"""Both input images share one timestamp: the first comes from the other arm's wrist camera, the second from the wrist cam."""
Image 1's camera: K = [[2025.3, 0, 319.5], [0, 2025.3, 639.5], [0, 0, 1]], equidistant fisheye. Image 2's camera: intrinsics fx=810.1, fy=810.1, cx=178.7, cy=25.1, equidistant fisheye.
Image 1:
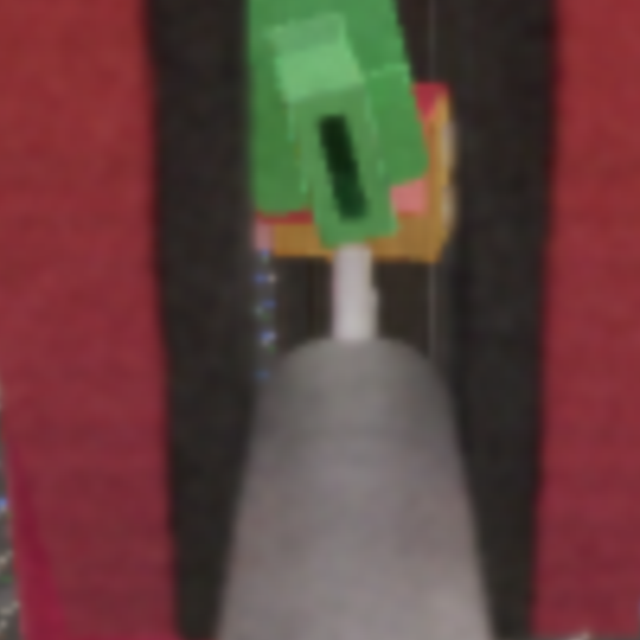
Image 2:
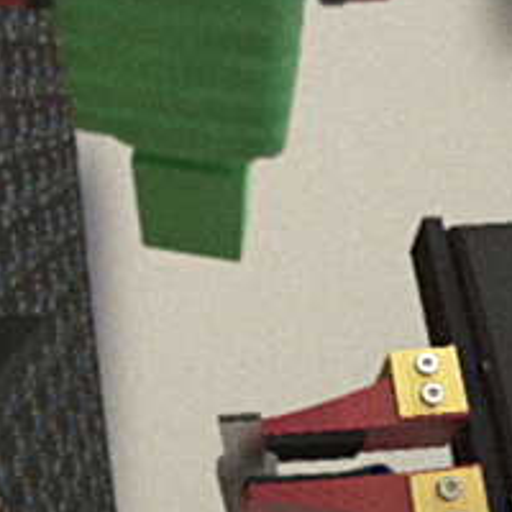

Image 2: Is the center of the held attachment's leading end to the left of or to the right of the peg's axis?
left
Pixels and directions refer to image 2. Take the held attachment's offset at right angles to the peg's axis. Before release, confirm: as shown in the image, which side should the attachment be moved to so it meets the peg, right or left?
Right
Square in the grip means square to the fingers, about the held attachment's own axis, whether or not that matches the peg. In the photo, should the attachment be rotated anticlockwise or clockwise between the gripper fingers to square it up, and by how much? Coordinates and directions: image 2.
It should be rotated 13° anticlockwise between the fingers.
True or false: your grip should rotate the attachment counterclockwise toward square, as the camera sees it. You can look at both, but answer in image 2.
True
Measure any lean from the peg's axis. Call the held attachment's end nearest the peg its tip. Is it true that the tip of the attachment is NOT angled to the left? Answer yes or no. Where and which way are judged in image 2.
no
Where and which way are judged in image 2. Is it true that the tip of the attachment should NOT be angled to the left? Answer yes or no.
yes
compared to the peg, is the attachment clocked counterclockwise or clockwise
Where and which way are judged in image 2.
clockwise
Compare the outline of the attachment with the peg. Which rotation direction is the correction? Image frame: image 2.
Counterclockwise
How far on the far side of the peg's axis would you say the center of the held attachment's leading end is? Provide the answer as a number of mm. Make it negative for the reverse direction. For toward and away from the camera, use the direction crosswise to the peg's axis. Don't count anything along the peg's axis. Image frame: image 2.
-1
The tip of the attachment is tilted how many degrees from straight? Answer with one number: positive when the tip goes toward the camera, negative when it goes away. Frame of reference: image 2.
-5°
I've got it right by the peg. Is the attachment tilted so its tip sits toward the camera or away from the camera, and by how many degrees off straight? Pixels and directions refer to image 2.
Tip away from the camera, 5°
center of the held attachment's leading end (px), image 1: [343, 168]
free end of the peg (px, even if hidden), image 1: [353, 326]
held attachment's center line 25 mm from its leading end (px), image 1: [322, 102]
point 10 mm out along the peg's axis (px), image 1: [352, 282]
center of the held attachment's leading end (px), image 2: [195, 235]
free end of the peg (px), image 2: [239, 416]
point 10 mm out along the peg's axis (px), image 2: [236, 394]
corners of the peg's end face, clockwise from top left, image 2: [218, 414], [260, 411], [260, 417], [219, 420]
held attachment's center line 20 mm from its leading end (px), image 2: [192, 139]
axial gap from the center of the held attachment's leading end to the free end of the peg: 61 mm
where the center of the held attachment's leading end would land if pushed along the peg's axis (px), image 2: [227, 420]
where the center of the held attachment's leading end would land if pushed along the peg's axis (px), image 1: [338, 370]
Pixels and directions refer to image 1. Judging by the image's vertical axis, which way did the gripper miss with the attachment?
Down
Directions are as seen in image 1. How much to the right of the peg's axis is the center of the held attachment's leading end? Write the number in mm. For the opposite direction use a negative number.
-1
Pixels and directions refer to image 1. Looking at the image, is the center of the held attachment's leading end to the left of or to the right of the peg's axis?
left
